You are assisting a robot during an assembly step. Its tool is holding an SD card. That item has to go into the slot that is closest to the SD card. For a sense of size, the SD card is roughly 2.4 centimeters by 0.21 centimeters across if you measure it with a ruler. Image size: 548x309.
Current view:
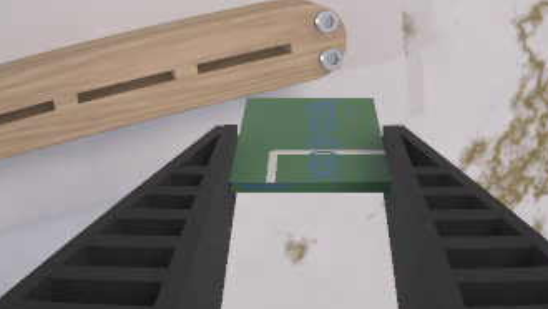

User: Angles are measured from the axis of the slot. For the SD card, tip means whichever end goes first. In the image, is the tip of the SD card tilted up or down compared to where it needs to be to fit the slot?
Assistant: up

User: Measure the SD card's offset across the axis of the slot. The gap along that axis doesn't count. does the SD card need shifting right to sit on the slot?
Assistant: no

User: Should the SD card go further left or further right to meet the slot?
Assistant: left

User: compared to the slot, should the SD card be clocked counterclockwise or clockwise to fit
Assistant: counterclockwise

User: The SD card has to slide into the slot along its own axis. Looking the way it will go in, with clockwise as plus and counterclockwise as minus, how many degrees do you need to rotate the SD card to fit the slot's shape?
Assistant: -6.7°

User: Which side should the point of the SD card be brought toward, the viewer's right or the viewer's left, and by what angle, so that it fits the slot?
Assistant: The viewer's left, 20.2°

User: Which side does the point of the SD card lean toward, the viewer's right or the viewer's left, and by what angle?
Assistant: The viewer's right, 20.2°
